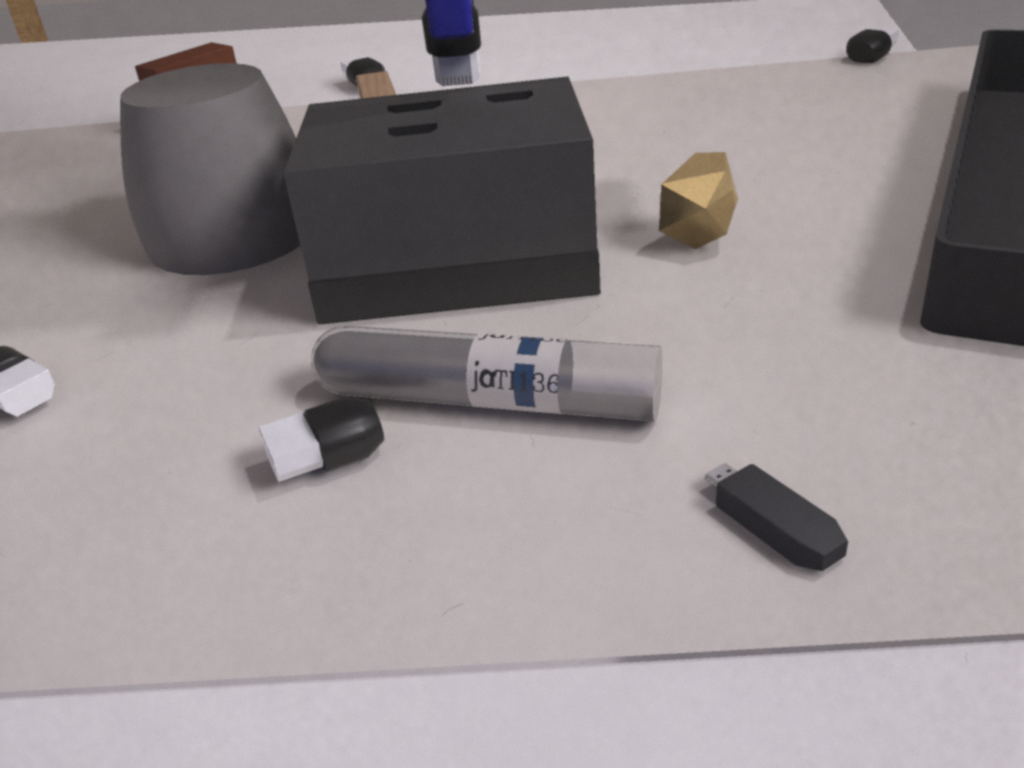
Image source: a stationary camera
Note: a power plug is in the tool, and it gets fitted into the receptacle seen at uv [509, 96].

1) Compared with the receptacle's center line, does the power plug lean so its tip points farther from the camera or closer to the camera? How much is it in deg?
13° farther
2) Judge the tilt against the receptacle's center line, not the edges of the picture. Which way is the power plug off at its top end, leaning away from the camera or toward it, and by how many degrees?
Toward the camera, 13°
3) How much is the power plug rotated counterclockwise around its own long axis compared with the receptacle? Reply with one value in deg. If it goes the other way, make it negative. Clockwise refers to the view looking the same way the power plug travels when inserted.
-3
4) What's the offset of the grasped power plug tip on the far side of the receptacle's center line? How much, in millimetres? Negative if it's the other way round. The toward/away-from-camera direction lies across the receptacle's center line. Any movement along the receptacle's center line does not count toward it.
22
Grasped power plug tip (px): (457, 78)
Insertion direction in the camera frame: [0.09, 0.83, 0.56]
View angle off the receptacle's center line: 73°
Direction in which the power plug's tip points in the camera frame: [0.07, 0.68, 0.73]
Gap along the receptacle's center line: 2 mm
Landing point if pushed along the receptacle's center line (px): (458, 84)
